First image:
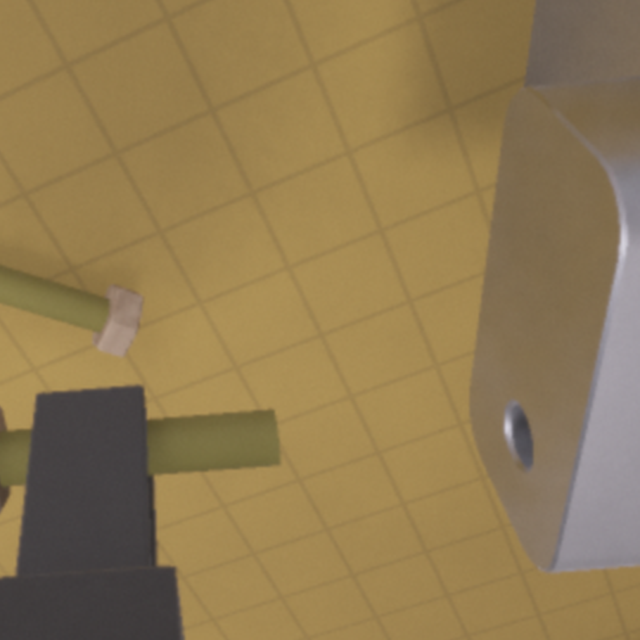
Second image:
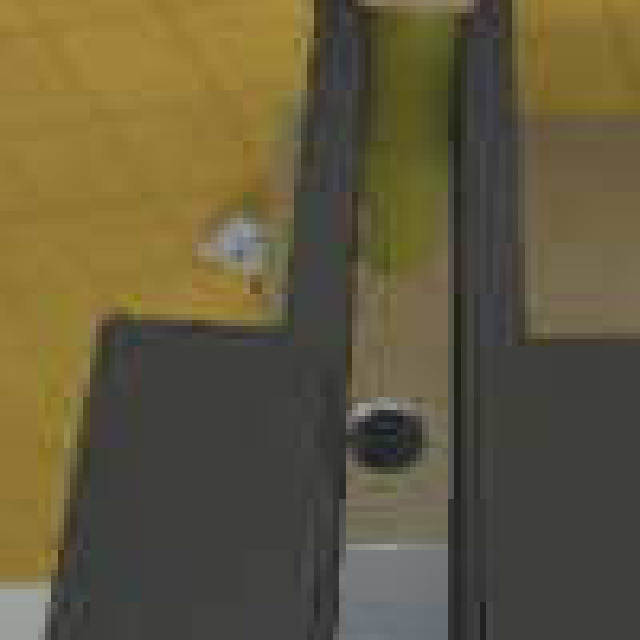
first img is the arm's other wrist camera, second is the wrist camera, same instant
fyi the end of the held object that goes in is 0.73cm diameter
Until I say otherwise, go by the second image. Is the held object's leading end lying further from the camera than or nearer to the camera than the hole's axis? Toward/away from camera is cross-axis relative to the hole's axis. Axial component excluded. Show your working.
The second image: tip at [400, 248], hole at [387, 437]
The first image: tip at [276, 437], hole at [518, 436]
Let g be the gap along the axis, d the offset away from the second image's camera, and s the offset to the right in the second image
s ≈ -0.1 mm
In the second image it looks 17.7 mm out along the axis: 0.49 g + 0.87 d = 17.7
In the first image it looks 29.1 mm out along the axis: 0.94 g + 0.22 d - 0.25 s = 29.1
Solving: g = 30.1 mm, d = 3.4 mm
=> further
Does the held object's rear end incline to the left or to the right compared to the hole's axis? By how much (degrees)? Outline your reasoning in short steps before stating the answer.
Tip at [400, 248]
30 mm back along its center line: [413, 16]
If it were straight, that would be at [417, 22]
The difference has a component of 4.5 px to the left
At about 12.79 px/mm, that's 4.5 / 12.79 = 0.4 mm
Its rear end leans asin(0.4 / 30) = 1° that way, so its tip points to the right
=> 1 degree left
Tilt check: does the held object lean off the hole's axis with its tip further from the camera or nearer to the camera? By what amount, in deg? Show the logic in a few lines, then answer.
If it were straight, the held object would be seen about 36° from end-on
It's seen about 38° from end-on
Its rear end leans 38 - 36 = 2° further from the camera, so its tip points nearer to the camera
=> 2 degrees nearer
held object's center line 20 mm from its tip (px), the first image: [125, 448]
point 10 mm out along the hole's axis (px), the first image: [439, 443]
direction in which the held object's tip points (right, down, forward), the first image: [0.99, -0.09, -0.06]
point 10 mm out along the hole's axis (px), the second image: [390, 390]
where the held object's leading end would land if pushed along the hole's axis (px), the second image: [388, 410]
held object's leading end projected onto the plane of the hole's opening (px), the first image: [508, 416]
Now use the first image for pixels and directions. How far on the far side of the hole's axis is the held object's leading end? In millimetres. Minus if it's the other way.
+2.3
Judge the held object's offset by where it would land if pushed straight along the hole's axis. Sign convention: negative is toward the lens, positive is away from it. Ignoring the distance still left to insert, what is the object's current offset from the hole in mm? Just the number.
2.3
